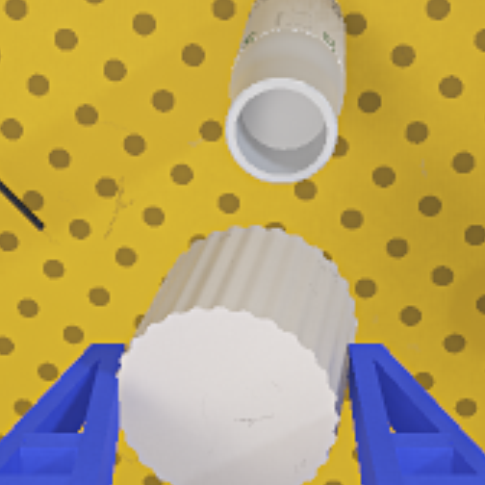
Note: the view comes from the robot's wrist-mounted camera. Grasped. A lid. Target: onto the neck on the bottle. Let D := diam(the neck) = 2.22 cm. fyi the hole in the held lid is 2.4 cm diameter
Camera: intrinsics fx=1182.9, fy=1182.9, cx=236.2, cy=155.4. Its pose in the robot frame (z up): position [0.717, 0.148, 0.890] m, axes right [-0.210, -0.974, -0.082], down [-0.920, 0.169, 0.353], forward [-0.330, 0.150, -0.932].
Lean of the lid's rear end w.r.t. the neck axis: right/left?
left

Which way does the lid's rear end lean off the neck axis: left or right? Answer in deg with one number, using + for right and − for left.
-6

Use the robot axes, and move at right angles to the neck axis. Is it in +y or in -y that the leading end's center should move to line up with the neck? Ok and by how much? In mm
-y, 1.6 mm

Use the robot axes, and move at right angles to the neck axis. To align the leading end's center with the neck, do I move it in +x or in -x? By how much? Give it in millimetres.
+x, 6.0 mm

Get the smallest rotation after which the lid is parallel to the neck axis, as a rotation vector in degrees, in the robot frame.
[6, -2, 0]

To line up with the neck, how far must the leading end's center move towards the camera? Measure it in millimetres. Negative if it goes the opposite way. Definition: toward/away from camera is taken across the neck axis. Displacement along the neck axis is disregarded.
6.2

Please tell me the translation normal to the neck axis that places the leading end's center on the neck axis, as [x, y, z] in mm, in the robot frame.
[6.0, -1.6, 0.0]
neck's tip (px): (280, 132)
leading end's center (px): (257, 316)
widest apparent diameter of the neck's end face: 108 px
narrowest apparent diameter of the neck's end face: 101 px
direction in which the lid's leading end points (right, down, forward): [0.19, -0.34, 0.92]
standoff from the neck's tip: 64.2 mm
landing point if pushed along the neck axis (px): (279, 161)
